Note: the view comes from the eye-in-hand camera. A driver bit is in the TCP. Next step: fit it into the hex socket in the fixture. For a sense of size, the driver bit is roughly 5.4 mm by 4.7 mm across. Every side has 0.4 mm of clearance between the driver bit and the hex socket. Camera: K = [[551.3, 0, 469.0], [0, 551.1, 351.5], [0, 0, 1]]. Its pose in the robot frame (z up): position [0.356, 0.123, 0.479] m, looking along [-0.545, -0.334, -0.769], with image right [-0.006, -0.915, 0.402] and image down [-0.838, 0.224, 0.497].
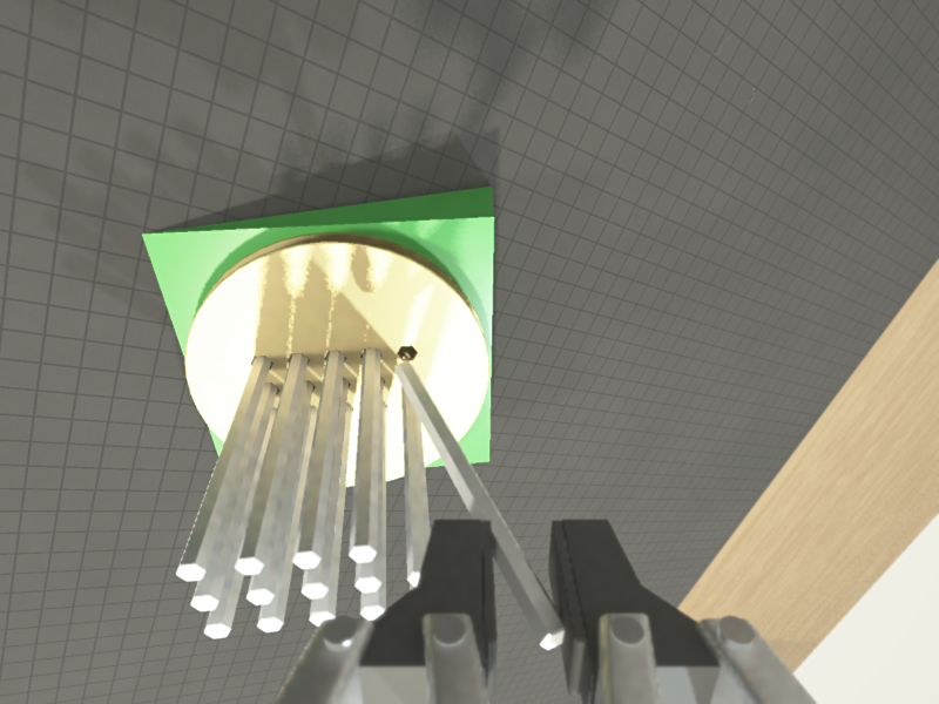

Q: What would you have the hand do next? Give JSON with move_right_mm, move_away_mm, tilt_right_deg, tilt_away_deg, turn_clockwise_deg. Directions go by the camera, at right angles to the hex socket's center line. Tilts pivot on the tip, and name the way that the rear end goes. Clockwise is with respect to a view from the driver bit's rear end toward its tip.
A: {"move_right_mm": 1.2, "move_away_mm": 8.9, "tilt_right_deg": -17, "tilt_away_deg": -2, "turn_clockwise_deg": 0}
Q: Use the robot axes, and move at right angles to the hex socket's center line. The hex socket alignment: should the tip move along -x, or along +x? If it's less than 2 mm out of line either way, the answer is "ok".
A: -x
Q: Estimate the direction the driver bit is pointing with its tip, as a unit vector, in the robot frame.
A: [0.05, 0.00, -1.00]
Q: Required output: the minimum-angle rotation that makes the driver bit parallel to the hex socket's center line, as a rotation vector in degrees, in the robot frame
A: [-17, 3, -1]
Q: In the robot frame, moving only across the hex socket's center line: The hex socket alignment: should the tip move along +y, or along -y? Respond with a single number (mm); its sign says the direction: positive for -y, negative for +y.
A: 0.9
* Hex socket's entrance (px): (407, 353)
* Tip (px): (403, 368)
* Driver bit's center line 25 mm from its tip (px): (437, 429)
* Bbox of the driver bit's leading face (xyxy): [394, 360, 412, 376]
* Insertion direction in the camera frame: [-0.12, -0.54, 0.83]
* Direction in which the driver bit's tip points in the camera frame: [-0.40, -0.54, 0.74]
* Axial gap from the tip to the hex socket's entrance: 20.9 mm
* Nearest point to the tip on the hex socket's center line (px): (409, 395)
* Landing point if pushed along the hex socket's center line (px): (402, 328)
